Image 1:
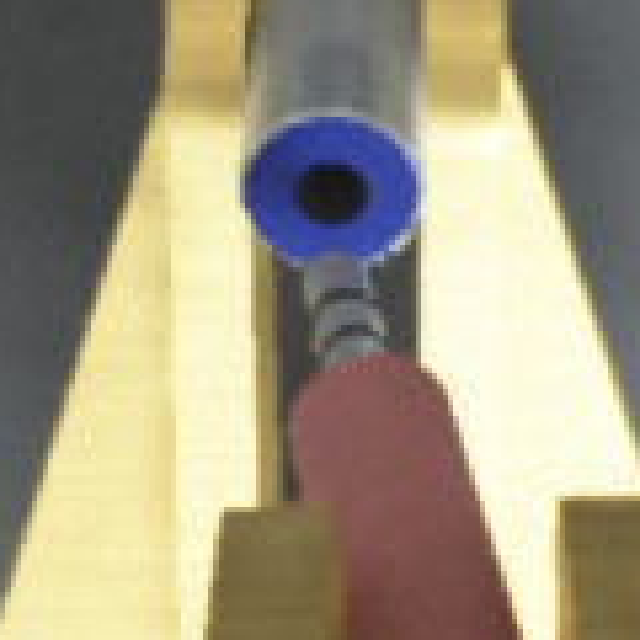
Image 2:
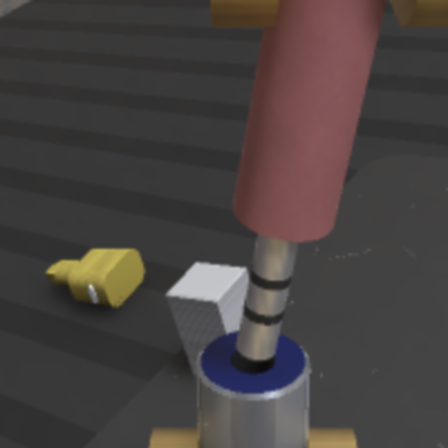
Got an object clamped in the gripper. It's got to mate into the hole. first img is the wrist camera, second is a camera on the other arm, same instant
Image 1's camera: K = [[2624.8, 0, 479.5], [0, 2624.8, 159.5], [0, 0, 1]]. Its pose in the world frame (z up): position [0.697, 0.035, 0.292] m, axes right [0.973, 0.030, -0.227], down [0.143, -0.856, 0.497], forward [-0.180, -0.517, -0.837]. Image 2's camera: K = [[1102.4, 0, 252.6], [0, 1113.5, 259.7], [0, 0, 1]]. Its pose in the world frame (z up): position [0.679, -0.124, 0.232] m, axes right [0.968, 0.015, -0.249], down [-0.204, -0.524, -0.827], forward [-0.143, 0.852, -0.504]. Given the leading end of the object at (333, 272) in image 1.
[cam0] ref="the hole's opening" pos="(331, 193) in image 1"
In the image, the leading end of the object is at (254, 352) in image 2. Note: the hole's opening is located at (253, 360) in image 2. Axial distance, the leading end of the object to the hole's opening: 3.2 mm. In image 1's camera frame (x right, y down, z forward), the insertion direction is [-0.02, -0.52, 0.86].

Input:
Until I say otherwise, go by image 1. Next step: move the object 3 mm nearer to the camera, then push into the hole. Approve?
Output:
No. Tilt the object's tail end 9° to the left, pivoting on its leading end. Then make that move, and guide it straight in.
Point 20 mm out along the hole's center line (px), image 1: (320, 409)
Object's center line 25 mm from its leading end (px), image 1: (407, 559)
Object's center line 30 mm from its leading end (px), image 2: (321, 26)
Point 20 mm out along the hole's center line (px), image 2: (253, 164)
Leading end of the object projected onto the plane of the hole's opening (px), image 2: (254, 381)
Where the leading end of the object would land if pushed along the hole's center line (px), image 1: (334, 240)
